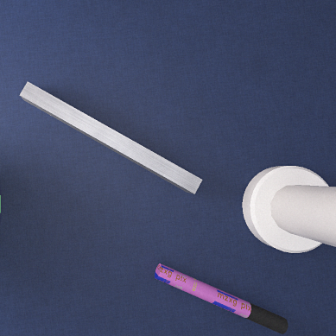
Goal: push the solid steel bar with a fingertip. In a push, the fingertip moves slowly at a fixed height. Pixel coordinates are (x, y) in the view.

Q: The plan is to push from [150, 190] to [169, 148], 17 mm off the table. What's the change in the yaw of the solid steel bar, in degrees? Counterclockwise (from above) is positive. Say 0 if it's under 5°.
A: 18
